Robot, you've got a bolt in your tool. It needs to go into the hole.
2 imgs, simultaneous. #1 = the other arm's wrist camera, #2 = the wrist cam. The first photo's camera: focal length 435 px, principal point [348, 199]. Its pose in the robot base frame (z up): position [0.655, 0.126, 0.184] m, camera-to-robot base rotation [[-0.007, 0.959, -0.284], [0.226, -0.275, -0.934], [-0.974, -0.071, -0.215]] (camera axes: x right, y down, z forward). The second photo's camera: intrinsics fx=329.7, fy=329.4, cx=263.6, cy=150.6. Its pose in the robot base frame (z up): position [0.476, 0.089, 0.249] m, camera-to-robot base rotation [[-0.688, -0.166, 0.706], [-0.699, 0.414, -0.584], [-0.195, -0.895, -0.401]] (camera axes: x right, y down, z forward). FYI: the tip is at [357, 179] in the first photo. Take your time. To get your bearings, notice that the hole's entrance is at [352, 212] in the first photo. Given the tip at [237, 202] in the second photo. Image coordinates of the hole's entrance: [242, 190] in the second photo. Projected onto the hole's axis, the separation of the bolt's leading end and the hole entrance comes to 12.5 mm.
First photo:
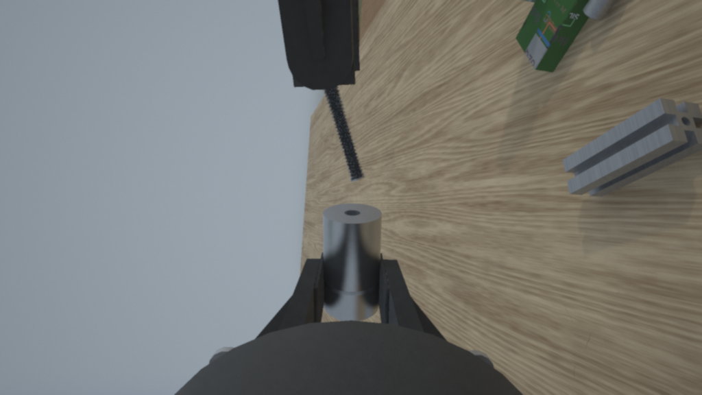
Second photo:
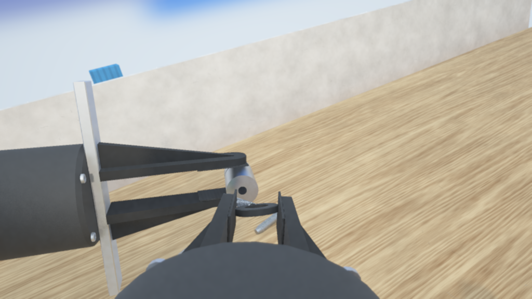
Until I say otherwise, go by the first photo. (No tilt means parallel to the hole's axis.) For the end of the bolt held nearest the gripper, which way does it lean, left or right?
left
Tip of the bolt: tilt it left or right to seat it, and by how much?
Left by 17°
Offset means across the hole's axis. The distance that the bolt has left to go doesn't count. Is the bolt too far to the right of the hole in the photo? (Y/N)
Y
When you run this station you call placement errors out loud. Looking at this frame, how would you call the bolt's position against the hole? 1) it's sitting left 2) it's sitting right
2
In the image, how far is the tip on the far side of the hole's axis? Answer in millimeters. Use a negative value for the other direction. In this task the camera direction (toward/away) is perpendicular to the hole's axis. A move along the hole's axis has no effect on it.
-4
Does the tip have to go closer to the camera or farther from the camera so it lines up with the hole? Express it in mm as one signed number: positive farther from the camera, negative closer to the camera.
4
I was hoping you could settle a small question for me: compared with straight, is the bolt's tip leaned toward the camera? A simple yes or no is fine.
Yes
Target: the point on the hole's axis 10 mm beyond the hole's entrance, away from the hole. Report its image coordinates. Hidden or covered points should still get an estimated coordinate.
[352, 183]
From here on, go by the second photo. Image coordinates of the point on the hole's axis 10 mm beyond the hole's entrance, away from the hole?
[244, 197]
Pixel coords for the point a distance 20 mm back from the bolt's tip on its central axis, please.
[246, 205]
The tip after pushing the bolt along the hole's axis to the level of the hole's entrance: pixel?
[235, 193]
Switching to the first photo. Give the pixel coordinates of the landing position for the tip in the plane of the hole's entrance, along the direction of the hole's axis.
[357, 217]
